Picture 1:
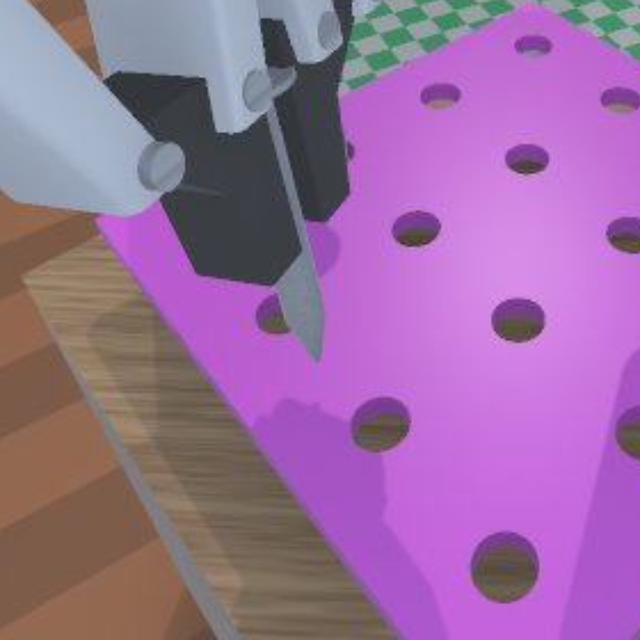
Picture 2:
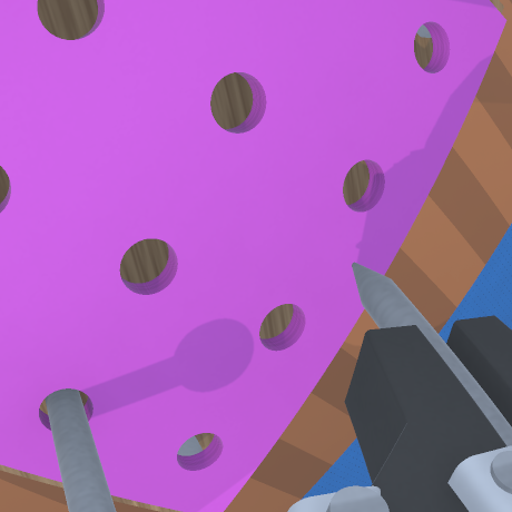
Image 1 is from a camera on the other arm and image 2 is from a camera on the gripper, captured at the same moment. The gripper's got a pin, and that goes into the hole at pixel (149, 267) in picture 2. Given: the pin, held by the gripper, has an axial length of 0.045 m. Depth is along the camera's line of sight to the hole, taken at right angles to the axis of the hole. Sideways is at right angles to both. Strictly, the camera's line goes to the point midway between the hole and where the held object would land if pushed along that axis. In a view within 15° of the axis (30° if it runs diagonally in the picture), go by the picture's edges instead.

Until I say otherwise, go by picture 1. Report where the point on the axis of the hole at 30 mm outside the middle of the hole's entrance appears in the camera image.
(400, 89)
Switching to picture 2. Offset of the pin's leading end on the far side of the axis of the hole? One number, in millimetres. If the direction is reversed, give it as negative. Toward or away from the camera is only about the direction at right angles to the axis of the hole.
+24.8
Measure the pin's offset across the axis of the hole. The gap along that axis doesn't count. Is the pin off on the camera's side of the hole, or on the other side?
the other side
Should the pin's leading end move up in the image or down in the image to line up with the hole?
Down
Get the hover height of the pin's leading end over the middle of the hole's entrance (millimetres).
4.6
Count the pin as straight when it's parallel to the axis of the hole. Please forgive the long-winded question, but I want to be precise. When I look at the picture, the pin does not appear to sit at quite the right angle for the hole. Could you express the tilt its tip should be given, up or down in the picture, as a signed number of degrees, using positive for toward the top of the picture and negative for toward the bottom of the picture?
-12°
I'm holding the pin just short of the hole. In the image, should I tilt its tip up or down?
Down
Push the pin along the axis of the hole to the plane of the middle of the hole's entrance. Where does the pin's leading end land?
(337, 254)
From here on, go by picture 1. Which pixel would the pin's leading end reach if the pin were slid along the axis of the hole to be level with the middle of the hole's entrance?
(322, 379)
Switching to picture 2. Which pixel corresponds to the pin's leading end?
(354, 264)
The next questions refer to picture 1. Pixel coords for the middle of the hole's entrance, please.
(416, 228)
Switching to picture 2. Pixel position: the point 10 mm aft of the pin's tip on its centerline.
(383, 300)
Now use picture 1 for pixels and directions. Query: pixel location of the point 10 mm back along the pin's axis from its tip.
(303, 305)
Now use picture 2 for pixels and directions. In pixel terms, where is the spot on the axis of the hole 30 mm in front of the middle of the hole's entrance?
(234, 380)
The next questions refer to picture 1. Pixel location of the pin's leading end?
(318, 360)
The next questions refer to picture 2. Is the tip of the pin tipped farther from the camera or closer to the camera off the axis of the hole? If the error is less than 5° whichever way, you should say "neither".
neither
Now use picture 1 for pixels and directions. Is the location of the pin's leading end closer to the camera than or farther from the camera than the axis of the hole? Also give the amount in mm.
25.7 mm closer
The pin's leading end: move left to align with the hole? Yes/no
No
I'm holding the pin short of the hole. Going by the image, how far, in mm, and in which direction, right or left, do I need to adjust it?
17.8 mm, right
